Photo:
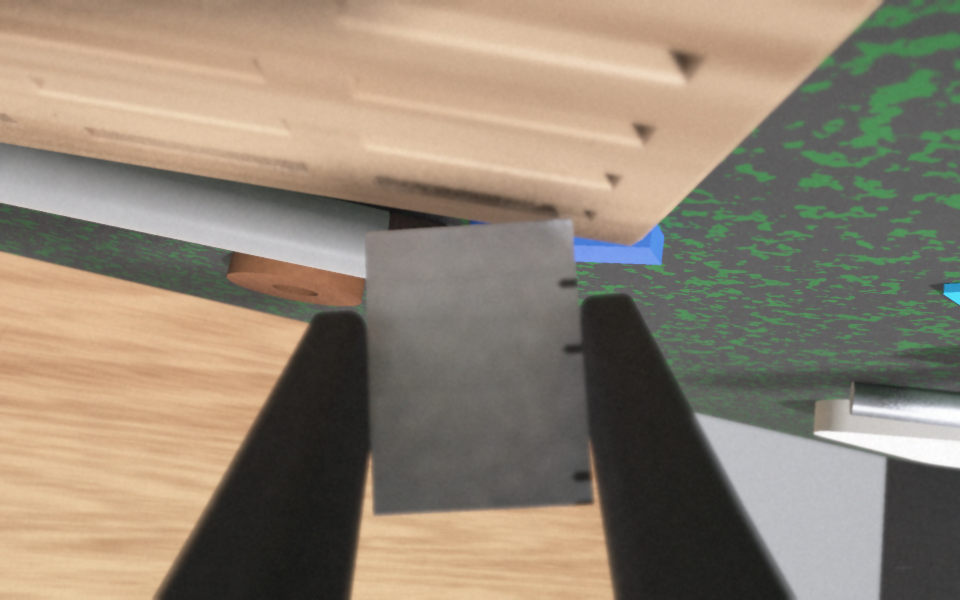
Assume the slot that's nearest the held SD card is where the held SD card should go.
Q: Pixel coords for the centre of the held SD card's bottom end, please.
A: (468, 227)
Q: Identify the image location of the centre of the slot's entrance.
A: (483, 199)
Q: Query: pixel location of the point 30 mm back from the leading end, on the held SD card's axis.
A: (482, 491)
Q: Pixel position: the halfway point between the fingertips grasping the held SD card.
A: (475, 347)
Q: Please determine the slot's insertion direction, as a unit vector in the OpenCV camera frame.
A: [0.15, -0.97, 0.19]
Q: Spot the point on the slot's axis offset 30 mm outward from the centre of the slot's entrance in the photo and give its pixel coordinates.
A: (442, 457)
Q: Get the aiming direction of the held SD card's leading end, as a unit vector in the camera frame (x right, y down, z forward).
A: [-0.05, -0.98, 0.18]
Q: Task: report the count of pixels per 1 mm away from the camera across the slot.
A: 2.7
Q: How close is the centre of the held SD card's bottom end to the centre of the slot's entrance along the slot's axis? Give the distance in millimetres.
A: 4 mm
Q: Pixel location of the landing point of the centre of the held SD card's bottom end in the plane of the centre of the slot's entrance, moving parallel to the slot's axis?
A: (472, 198)
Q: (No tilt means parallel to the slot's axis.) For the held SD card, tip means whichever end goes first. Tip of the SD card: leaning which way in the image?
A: Left
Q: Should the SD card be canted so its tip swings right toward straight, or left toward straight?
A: Right
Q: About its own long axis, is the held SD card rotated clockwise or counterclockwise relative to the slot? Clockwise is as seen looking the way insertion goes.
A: Counterclockwise
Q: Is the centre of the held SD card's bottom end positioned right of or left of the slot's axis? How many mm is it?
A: Left, 1 mm
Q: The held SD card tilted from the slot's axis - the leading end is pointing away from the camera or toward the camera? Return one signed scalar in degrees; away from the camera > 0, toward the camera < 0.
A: 0
